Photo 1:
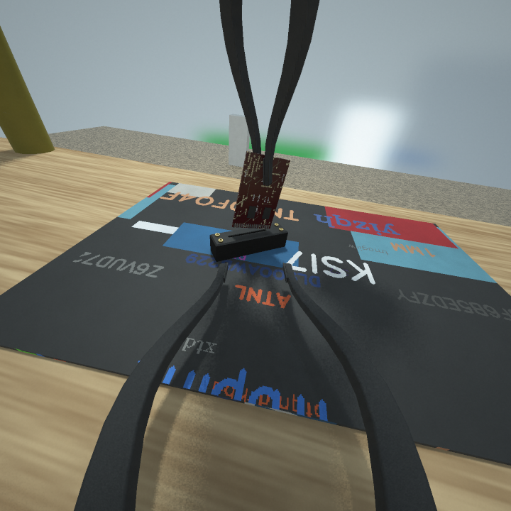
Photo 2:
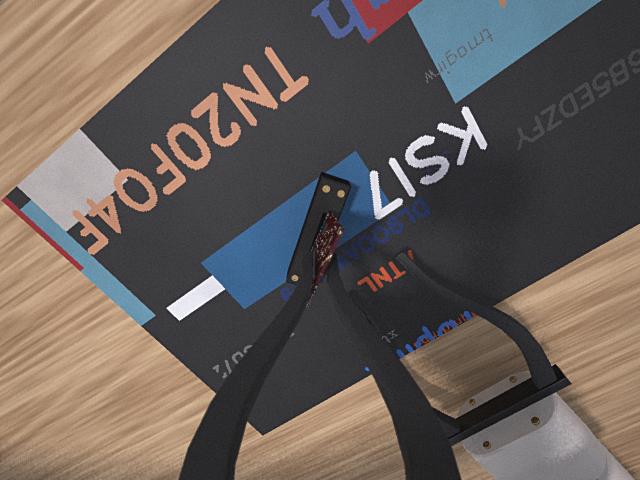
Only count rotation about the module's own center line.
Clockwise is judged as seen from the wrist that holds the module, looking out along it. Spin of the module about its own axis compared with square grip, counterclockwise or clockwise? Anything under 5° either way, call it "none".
Clockwise
